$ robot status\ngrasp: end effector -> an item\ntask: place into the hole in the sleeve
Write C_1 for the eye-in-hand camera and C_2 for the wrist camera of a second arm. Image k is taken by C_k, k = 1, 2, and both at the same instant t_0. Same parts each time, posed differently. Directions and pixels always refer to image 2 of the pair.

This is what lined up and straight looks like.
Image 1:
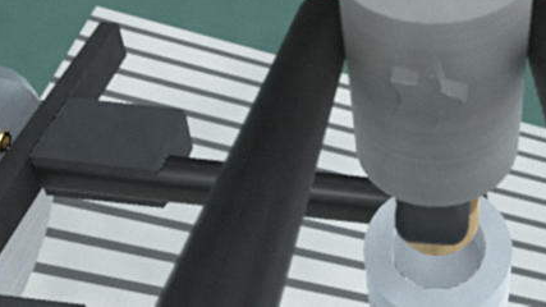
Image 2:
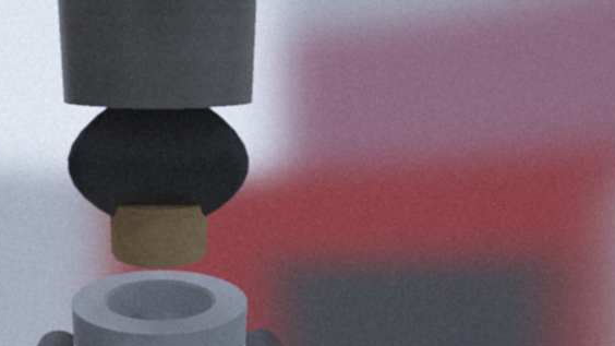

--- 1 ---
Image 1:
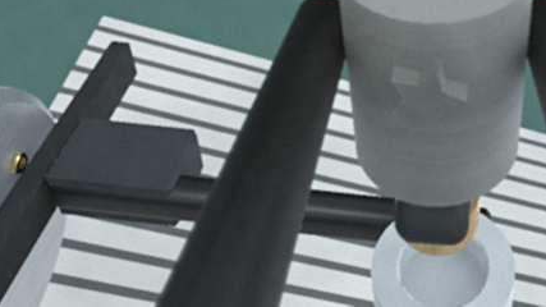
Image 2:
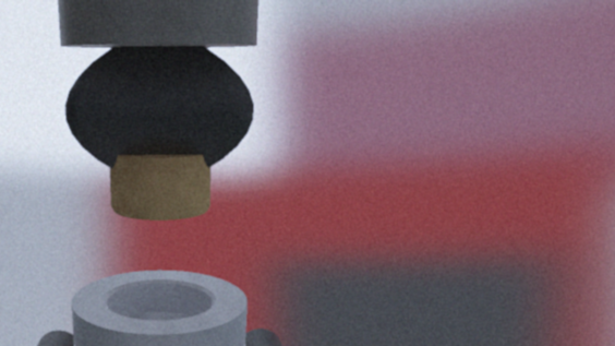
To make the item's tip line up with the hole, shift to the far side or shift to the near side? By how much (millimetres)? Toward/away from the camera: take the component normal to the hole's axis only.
1.0 mm to the far side
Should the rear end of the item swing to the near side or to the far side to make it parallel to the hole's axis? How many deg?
0 degrees
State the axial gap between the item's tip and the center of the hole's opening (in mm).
15.8
